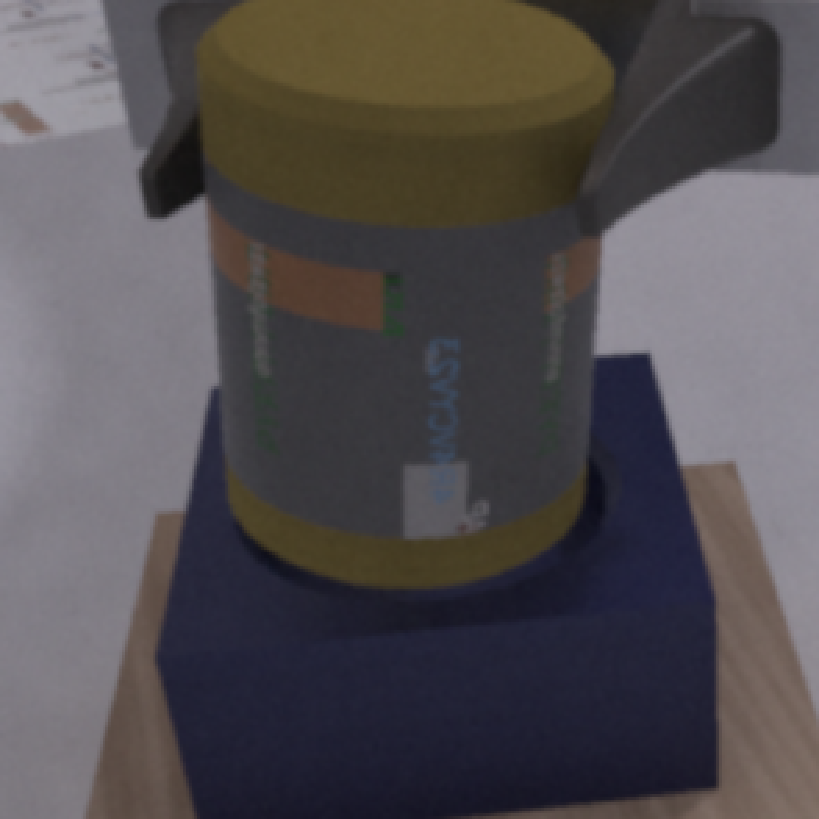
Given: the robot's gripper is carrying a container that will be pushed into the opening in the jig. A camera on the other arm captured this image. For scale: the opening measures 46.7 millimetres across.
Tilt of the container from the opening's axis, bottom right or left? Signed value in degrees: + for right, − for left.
-7
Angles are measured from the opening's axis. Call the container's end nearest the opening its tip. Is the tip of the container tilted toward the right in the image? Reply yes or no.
no
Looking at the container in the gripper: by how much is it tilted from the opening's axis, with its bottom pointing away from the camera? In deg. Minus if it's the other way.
2
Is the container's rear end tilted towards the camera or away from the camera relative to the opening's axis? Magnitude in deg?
2° towards
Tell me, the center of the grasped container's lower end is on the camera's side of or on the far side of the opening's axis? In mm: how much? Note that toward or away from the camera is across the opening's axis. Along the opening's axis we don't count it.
14.6 mm to the camera's side
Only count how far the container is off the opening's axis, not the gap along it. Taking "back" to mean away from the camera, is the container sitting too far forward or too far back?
too far forward
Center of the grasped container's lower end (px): (409, 495)
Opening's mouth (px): (430, 490)
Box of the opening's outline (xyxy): [250, 405, 606, 592]
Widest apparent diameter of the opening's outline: 357 px
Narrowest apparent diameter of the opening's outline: 183 px
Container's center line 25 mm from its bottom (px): (409, 312)
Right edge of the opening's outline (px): (604, 469)
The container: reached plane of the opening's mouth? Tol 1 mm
No
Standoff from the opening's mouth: 8.5 mm
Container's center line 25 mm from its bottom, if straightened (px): (383, 309)
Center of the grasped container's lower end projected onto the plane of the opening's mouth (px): (417, 553)
